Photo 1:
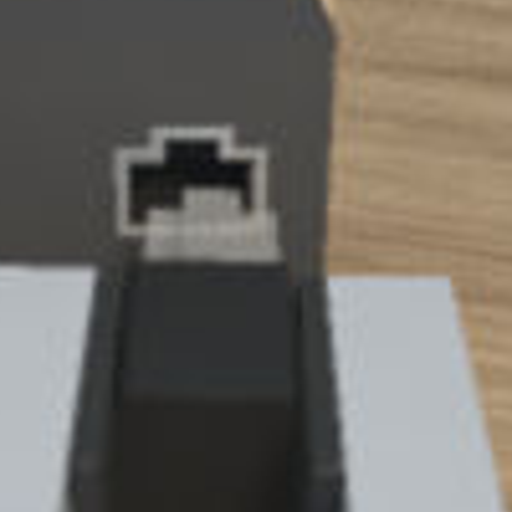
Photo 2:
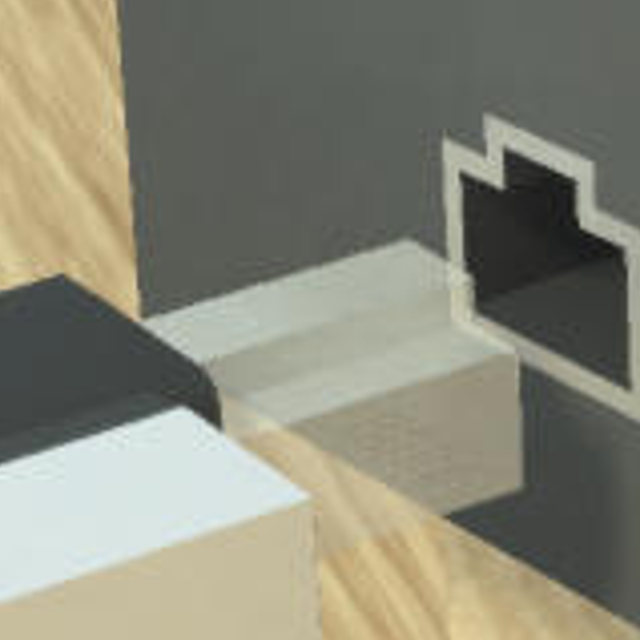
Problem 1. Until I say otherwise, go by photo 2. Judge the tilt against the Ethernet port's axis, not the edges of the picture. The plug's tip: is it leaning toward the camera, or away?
toward
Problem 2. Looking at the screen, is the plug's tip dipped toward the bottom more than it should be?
Yes
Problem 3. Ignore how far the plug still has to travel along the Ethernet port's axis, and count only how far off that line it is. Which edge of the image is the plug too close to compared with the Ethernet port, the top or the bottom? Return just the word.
bottom
